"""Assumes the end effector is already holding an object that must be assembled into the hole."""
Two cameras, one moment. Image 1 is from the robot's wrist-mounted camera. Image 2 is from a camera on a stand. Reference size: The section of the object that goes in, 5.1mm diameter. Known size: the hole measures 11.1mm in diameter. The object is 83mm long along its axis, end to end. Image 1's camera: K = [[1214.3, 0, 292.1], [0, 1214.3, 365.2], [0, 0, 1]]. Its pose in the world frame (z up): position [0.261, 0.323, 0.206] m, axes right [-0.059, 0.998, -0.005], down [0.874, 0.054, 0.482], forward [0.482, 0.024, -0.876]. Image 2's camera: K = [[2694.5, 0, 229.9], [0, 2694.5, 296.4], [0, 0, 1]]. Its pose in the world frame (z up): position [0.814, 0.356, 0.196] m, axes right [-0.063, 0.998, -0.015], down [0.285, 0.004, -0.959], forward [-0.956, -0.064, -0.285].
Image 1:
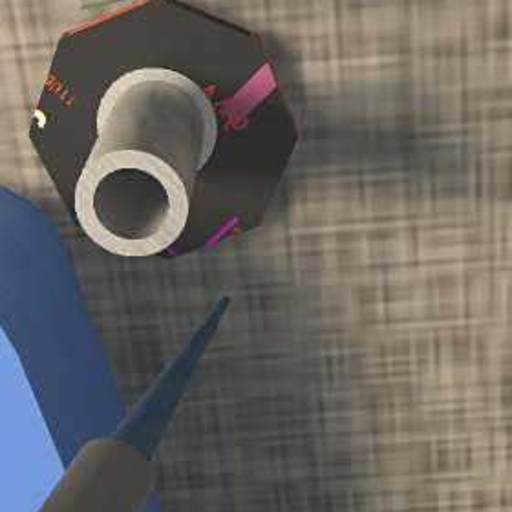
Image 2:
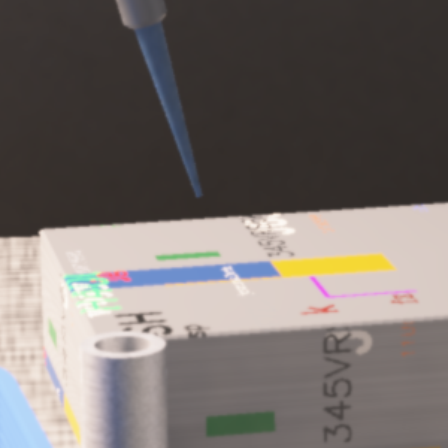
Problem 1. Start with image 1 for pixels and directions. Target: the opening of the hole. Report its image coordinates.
[131, 204]
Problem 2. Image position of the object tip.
[226, 299]
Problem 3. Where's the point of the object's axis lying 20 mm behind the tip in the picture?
[170, 386]
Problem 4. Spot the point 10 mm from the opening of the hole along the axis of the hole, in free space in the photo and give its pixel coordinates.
[122, 231]
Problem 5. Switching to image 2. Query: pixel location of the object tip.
[199, 195]
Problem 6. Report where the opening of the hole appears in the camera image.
[122, 344]
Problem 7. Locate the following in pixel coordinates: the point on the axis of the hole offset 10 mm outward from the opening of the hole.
[121, 294]
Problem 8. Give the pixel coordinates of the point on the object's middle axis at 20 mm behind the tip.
[169, 96]
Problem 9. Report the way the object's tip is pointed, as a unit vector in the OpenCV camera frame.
[0.27, 0.90, 0.34]
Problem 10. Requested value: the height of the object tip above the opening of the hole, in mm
29.3
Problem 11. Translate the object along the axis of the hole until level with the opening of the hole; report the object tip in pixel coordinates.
[202, 345]
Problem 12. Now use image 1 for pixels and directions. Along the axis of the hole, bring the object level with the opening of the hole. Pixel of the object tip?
[236, 211]
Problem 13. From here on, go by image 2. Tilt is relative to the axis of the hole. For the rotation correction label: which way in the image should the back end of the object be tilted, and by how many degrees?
Right, 15°
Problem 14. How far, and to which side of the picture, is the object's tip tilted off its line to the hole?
15° to the right
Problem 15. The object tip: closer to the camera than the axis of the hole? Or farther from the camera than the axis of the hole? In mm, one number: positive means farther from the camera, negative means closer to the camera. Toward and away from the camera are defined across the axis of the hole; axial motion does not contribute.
-1.6
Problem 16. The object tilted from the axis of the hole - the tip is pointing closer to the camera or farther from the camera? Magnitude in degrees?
4° farther
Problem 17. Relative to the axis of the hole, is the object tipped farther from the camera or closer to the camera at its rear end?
Closer
